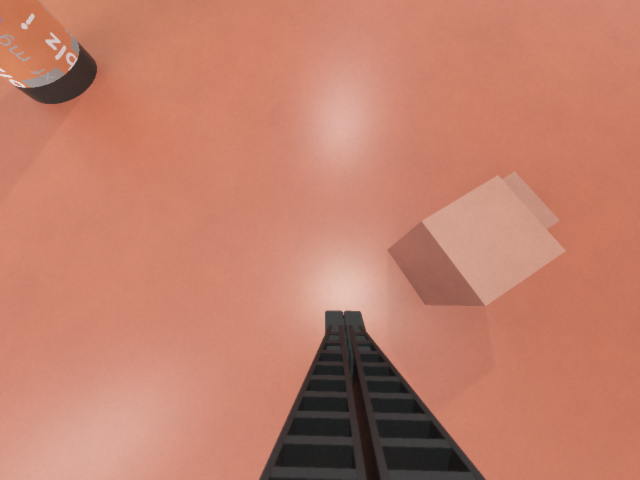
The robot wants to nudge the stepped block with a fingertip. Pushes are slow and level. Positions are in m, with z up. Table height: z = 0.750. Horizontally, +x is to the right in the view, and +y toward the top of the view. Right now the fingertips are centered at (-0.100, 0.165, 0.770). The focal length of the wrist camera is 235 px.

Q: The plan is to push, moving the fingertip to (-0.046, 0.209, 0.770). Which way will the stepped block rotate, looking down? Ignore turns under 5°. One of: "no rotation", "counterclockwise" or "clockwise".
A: clockwise

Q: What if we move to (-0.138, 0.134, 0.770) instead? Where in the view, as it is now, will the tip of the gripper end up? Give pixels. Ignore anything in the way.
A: (267, 387)
